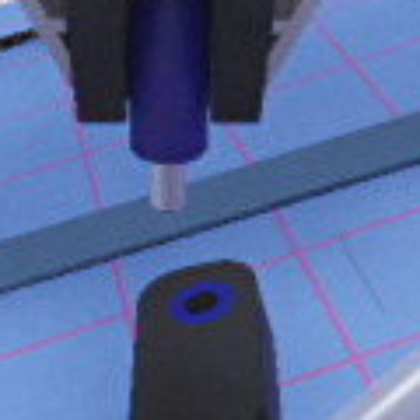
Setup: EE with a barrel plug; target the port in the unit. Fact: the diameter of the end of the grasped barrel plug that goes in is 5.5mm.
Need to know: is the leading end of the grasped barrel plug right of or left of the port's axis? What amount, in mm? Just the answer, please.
0.0 mm

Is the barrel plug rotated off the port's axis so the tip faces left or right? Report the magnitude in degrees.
left, 15.7°

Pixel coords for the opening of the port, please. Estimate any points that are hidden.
x=200, y=302

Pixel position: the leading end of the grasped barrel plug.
x=168, y=205

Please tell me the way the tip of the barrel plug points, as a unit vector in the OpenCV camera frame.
[-0.02, 0.89, 0.46]

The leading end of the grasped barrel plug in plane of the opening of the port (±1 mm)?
no

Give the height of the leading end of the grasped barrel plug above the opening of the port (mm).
19.7 mm

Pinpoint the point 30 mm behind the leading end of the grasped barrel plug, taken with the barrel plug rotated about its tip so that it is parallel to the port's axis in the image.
x=113, y=38

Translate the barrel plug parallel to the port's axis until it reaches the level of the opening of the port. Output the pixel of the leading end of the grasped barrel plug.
x=200, y=303
